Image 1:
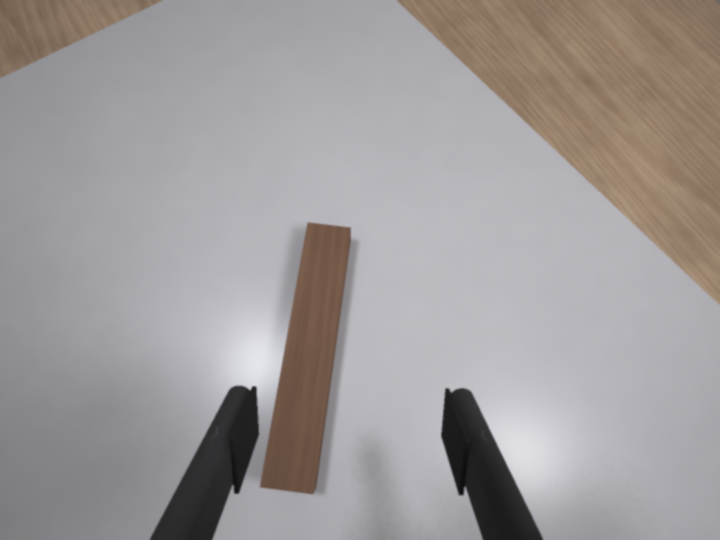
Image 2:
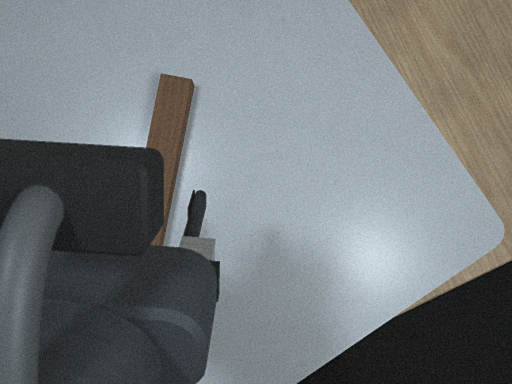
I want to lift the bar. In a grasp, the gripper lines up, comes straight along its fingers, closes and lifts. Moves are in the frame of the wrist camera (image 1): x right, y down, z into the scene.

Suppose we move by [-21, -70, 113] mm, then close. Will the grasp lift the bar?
No.

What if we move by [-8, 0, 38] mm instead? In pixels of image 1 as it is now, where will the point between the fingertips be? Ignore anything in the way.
[330, 374]

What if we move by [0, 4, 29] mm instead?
[352, 392]

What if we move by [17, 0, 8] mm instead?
[410, 401]

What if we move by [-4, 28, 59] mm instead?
[344, 430]

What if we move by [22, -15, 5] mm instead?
[429, 352]

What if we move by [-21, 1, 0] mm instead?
[272, 413]

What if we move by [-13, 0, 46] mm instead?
[318, 368]

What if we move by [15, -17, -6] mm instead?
[410, 351]
